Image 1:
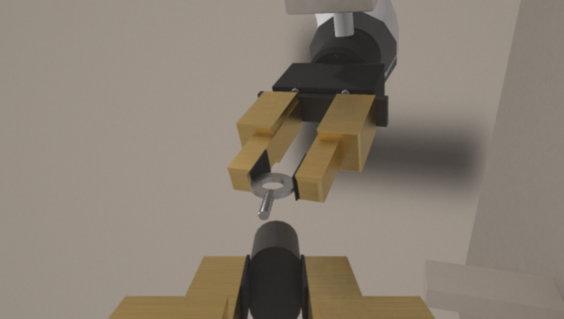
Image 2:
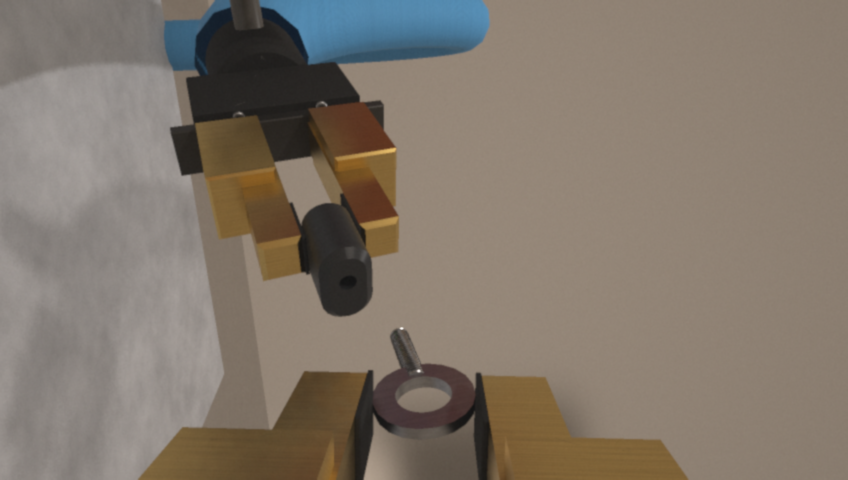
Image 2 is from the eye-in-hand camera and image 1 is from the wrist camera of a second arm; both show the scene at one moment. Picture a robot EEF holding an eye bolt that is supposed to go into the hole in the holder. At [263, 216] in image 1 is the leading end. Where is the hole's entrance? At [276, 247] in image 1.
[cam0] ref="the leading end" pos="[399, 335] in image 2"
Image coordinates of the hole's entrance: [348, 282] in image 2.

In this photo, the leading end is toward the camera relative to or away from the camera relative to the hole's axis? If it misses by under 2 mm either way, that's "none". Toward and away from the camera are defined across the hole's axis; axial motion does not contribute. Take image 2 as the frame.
none
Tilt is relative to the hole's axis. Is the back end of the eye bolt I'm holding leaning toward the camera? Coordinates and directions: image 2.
Yes.
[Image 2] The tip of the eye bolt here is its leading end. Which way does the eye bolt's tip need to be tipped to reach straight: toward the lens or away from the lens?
Toward the lens, by 17°.
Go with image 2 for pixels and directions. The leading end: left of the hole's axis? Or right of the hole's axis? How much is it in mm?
Right, 6.8 mm
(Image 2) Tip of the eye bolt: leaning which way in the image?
Right
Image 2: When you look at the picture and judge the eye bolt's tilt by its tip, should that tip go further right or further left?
The tip should go further left.
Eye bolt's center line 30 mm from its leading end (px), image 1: [273, 182]
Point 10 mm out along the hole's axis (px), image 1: [276, 237]
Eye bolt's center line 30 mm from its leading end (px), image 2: [427, 407]
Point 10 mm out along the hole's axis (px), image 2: [357, 305]
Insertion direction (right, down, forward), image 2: [-0.36, -0.58, 0.73]
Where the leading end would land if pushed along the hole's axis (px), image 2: [367, 270]
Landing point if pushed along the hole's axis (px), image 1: [259, 239]
